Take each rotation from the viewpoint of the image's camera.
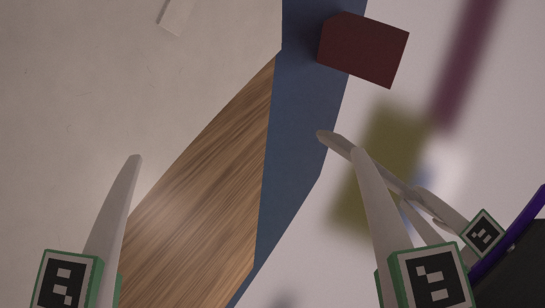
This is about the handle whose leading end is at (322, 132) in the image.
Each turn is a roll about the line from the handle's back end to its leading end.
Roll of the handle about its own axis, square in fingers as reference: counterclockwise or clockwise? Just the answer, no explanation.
counterclockwise

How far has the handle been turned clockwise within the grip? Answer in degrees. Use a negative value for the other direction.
-25
